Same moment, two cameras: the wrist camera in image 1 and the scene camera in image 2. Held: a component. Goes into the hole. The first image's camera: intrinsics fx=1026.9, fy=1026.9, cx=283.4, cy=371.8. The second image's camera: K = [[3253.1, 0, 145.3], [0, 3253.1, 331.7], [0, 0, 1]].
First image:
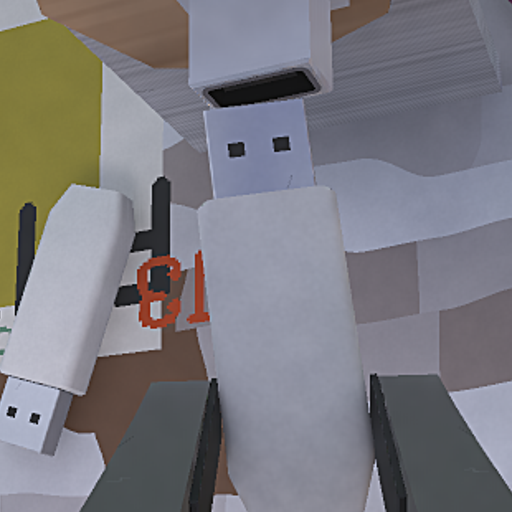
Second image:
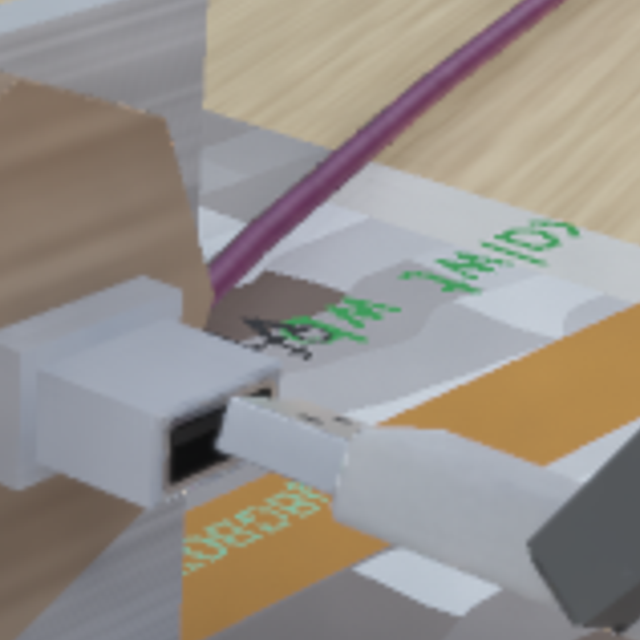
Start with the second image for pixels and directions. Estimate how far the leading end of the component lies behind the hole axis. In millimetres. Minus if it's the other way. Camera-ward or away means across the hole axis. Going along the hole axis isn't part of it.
-1.3

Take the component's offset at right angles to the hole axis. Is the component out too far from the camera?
No

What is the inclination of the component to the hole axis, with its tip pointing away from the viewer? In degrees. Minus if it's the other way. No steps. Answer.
-6.4

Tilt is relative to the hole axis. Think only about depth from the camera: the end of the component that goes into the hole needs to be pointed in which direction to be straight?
Away from the camera

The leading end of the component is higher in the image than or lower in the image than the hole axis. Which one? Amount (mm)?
Higher, 2.0 mm

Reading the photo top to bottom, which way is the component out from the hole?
Toward the top

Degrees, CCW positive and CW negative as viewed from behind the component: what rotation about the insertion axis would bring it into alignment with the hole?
20.4°

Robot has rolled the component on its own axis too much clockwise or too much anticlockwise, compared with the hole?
clockwise

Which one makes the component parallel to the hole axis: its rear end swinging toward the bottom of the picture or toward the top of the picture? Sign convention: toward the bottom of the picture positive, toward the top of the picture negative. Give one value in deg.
-0.1
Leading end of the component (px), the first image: (253, 111)
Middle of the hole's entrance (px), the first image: (261, 90)
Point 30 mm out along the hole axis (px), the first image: (265, 323)
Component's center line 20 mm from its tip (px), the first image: (275, 268)
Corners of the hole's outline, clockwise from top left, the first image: (206, 91), (302, 69), (316, 89), (223, 109)
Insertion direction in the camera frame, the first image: [-0.02, -0.97, 0.24]
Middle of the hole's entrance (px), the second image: (219, 435)
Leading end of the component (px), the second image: (259, 423)
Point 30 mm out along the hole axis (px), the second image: (522, 553)
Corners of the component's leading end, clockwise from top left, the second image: (229, 395), (303, 398), (287, 451), (213, 449)
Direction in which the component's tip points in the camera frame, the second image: [-0.80, -0.30, 0.51]
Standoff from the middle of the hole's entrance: 4.1 mm
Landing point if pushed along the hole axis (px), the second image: (220, 408)
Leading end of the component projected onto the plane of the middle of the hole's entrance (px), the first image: (253, 81)
